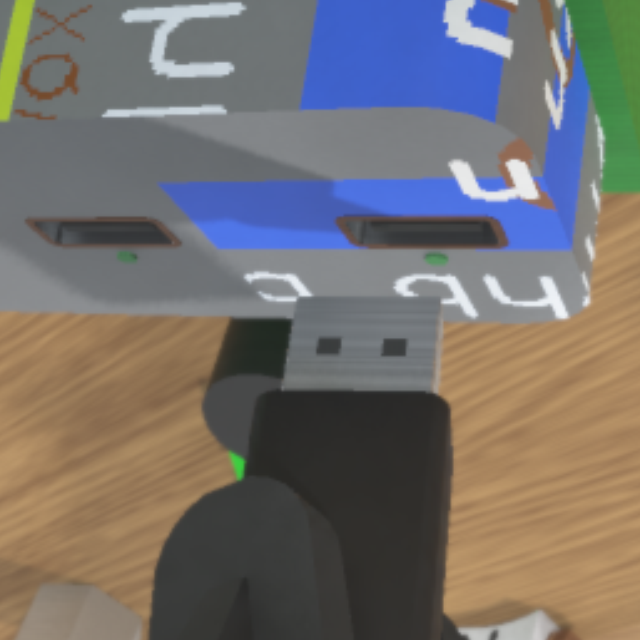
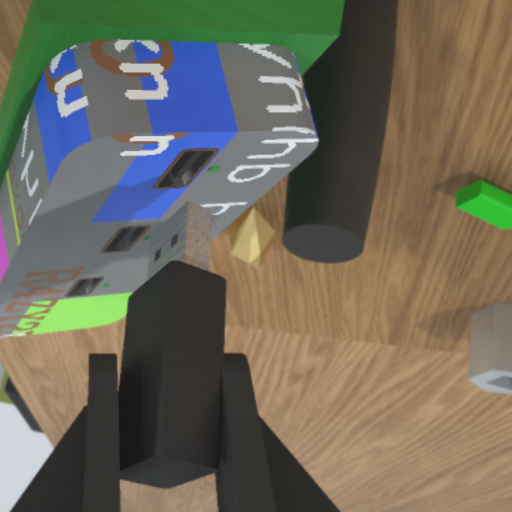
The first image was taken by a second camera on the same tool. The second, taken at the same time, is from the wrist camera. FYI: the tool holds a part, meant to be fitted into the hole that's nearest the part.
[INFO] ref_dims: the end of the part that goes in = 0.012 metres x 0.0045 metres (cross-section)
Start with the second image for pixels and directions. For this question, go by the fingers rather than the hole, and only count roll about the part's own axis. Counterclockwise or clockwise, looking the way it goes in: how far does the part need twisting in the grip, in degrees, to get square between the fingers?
counterclockwise, 25 degrees
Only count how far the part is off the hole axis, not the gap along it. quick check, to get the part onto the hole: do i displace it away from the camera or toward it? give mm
toward the camera, 2.2 mm
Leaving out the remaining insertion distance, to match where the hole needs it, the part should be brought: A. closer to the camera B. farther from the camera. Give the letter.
A
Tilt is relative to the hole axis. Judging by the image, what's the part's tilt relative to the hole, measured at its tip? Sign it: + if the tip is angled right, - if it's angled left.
14°
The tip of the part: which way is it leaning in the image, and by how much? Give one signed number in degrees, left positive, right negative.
-14°
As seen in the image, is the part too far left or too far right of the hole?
Too far left
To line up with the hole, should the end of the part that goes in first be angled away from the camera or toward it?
toward
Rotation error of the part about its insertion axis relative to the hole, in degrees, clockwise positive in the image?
+9
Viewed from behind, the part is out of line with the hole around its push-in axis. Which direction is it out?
Clockwise
